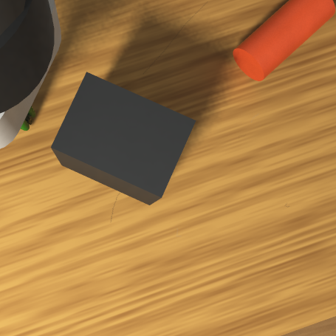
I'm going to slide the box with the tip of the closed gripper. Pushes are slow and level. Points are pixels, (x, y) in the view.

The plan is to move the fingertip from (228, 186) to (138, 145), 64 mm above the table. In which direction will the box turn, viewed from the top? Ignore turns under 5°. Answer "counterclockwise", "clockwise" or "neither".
neither
